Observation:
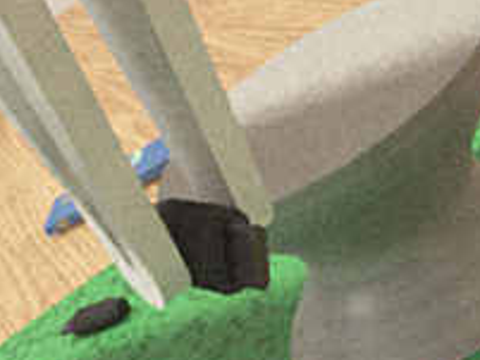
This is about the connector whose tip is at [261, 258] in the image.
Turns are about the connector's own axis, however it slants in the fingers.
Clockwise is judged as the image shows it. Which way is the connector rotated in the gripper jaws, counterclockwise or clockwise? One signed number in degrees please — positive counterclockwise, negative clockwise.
-27

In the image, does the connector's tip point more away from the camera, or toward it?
toward

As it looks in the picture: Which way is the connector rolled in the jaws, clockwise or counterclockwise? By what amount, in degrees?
clockwise, 27°

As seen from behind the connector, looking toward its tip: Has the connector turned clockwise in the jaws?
no
